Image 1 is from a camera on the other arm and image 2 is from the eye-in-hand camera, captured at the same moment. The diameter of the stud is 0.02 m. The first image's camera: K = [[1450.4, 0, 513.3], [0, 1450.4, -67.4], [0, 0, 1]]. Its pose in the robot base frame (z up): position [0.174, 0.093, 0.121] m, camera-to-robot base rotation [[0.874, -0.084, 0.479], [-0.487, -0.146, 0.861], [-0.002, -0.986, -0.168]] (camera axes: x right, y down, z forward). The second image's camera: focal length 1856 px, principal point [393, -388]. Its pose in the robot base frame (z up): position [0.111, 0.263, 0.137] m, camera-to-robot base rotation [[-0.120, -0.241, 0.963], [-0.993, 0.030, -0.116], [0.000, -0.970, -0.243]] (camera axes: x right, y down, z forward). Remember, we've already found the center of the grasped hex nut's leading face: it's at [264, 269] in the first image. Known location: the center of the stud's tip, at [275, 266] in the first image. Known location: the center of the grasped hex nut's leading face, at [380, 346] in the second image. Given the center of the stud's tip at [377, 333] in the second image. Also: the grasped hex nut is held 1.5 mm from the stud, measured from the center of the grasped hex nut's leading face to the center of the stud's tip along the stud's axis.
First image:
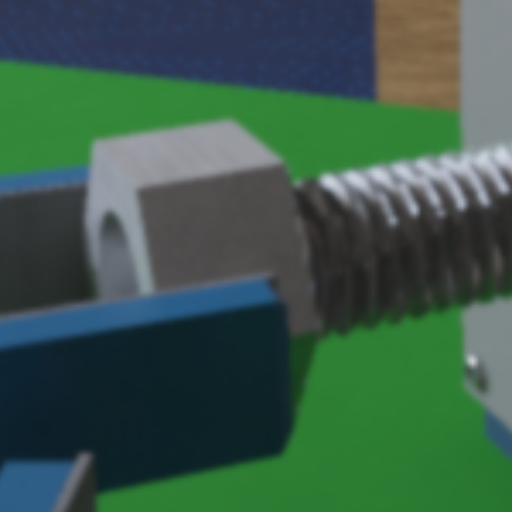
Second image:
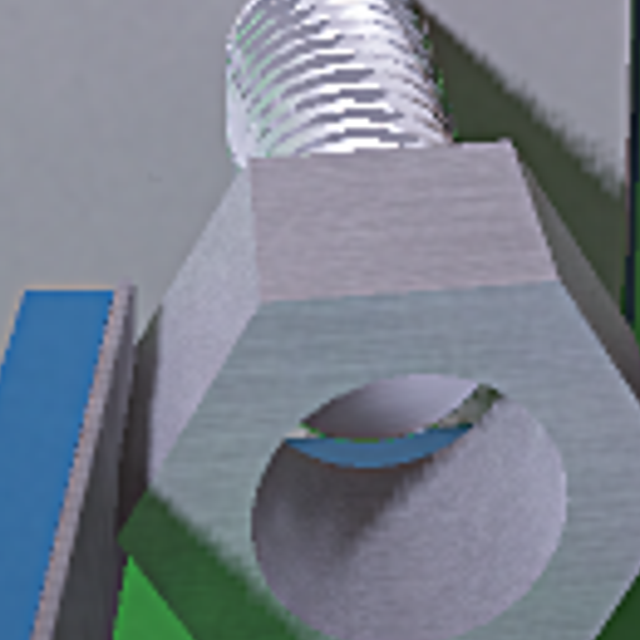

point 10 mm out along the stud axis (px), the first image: [193, 283]
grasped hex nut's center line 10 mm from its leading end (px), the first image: [181, 286]
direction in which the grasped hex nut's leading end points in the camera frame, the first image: [0.87, -0.09, 0.48]
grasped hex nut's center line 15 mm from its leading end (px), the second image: [406, 491]
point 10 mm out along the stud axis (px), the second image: [393, 424]
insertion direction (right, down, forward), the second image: [-0.12, -0.24, 0.96]
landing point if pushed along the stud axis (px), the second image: [377, 333]
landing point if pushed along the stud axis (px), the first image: [276, 267]
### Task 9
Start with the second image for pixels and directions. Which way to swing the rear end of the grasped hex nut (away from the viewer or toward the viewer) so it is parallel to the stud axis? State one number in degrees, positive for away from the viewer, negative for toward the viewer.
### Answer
0
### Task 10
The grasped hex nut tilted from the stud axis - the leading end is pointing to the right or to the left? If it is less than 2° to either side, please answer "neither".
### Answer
neither
